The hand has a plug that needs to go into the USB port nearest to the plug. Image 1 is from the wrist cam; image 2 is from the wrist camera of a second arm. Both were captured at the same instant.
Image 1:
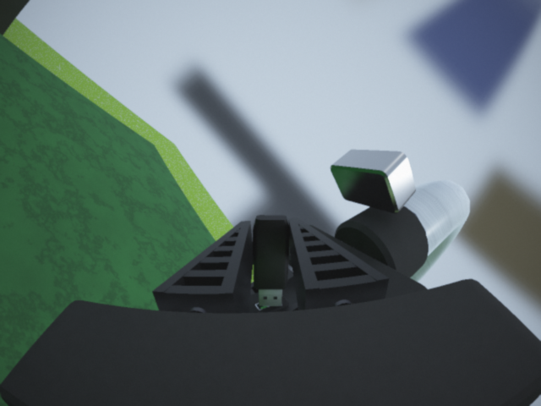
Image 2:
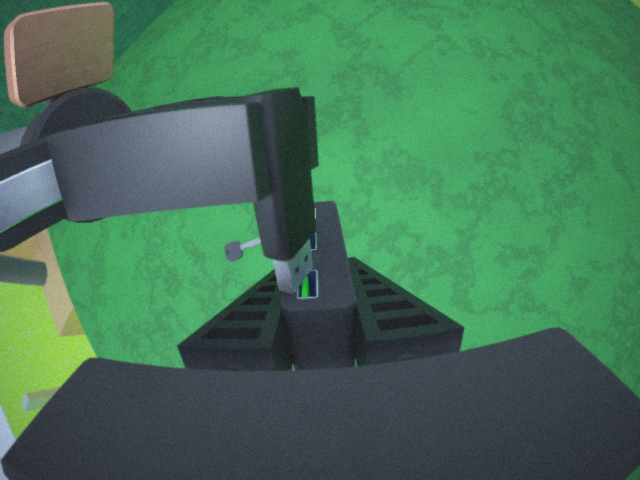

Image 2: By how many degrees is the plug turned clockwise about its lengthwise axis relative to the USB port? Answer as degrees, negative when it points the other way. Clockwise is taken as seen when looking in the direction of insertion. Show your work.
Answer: Across its tip, its midline runs from [289, 276] to [303, 280]
Matched to the USB port, that would run from [288, 279] to [304, 278]
So it's rolled about 26° clockwise
=> 26

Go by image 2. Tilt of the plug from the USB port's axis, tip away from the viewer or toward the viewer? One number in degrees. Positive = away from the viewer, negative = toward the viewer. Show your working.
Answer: If it were straight, the plug would be seen about 56° from end-on
It's seen about 50° from end-on
Its back end leans 56 - 50 = 6° toward the viewer, so its tip points away from the viewer
=> 6

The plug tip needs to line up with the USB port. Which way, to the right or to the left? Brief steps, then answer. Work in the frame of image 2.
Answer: Tip at [296, 278], USB port at [307, 283]
Gap along the axis ≈ 1.9 mm
Pushed straight in, it lands at [297, 284]
Its miss has a component of 10.4 px to the left
Scale that way ≈ 3.61 px/mm
Offset = 10.4 / 3.61 = 2.9 mm
=> Right

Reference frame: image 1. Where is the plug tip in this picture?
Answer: [270, 303]

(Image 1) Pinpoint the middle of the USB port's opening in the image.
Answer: [268, 303]

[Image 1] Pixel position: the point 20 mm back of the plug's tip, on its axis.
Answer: [270, 272]

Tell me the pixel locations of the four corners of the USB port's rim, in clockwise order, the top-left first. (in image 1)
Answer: [255, 304], [276, 297], [280, 301], [259, 309]

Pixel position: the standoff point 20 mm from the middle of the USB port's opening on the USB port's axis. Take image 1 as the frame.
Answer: [264, 273]

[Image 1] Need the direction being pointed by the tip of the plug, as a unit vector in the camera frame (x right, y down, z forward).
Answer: [-0.01, 0.97, 0.24]

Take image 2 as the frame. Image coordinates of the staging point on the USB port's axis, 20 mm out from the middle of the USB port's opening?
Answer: [300, 216]

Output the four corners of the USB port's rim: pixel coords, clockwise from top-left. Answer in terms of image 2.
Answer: [299, 271], [316, 270], [316, 296], [298, 297]

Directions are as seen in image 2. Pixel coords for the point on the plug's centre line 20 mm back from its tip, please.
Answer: [287, 214]

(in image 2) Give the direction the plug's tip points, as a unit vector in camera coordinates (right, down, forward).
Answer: [0.07, 0.85, 0.52]

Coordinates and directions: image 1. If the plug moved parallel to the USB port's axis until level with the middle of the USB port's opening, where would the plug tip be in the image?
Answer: [270, 306]

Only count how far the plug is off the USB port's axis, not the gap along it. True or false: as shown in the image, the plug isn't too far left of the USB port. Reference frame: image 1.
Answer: True

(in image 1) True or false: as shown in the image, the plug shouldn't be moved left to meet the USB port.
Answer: False

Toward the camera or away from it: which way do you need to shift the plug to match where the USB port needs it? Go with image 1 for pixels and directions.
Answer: Away

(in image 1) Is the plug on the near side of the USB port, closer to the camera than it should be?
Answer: Yes

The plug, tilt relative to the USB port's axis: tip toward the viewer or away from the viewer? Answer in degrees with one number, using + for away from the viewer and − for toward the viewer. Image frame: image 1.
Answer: -2

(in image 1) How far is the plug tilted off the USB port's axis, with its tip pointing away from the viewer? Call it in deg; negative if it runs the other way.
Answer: -2
